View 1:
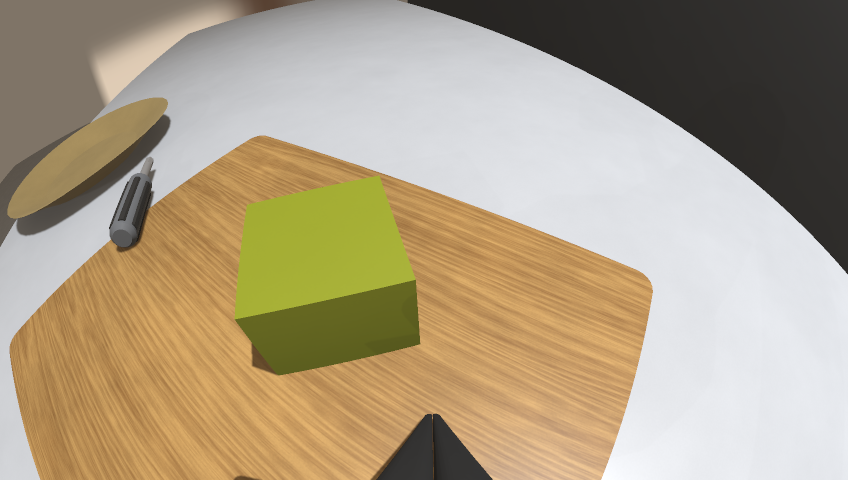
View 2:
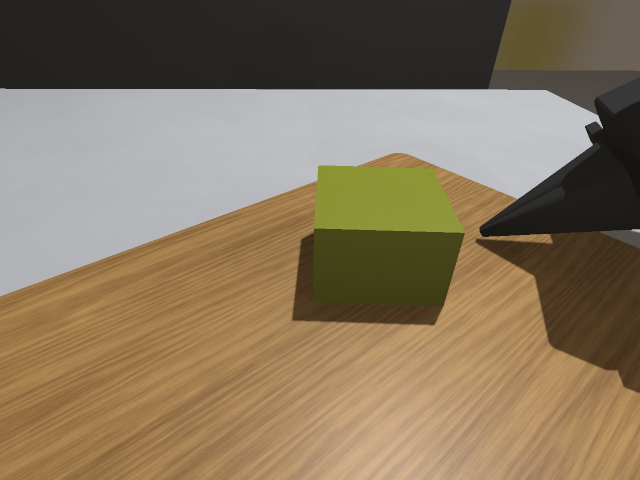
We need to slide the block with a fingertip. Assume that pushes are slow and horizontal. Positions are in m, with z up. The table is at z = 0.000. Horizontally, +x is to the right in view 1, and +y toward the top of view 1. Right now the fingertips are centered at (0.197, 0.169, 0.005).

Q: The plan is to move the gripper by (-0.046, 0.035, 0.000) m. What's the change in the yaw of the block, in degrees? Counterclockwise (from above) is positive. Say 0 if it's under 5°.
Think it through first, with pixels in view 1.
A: The push goes from (432, 418) to (314, 329).
In view 1, it goes mostly left.
The center of mass is at (327, 273). Projected to the push's height, it's at (335, 295).
The push's line passes below the center of mass.
Pushing left, below the center of mass, turns it clockwise.
Answer: -20

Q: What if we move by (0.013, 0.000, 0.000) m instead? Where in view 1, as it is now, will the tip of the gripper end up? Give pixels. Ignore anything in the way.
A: (472, 417)
